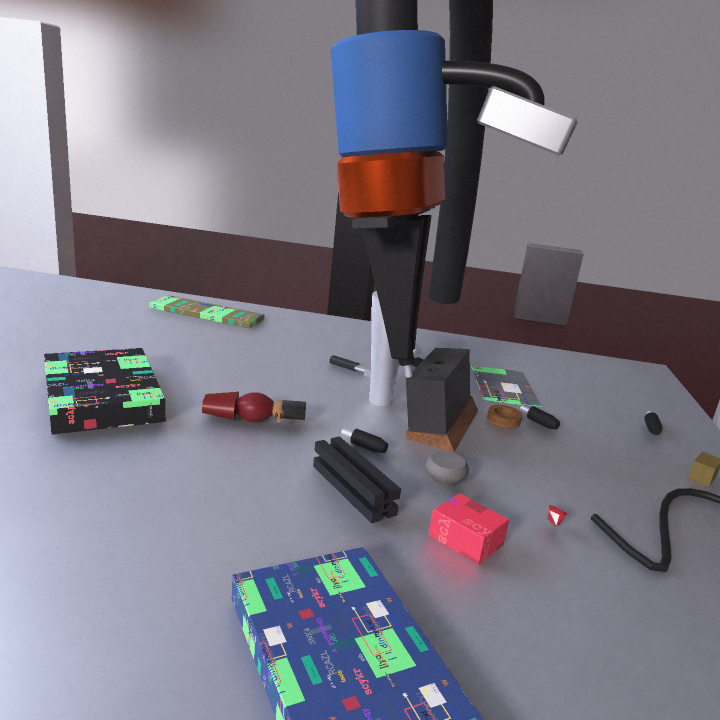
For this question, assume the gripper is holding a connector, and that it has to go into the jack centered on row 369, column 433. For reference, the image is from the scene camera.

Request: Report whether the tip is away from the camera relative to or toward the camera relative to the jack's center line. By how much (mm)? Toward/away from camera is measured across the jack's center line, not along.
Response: Hard to tell from this view: probably between 28.0 mm toward and 17.0 mm toward. I'd look again from closer, or from another side.
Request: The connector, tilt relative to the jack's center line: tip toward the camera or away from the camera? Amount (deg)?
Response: Unclear from this view: probably between 17 degrees toward and 19 degrees away. I'd look again from closer, or from another side.
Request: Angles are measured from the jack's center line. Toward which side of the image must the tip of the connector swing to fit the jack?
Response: Left
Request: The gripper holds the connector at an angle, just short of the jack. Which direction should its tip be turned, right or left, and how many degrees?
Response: Left, 7 degrees
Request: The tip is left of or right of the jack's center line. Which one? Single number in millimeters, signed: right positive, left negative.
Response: -18.4
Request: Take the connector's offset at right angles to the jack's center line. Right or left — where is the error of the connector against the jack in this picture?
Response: Left
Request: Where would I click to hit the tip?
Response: (409, 376)
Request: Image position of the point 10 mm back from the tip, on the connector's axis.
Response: (407, 364)
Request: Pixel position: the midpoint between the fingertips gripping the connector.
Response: (403, 355)
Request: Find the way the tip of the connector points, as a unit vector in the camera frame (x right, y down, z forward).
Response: [0.19, 0.94, 0.26]
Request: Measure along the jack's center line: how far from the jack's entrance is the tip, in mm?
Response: 1.8 mm
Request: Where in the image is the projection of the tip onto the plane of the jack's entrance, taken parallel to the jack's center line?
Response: (409, 379)
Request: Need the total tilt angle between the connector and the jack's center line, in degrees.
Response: 8 degrees
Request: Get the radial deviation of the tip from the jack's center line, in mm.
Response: 27.5 mm
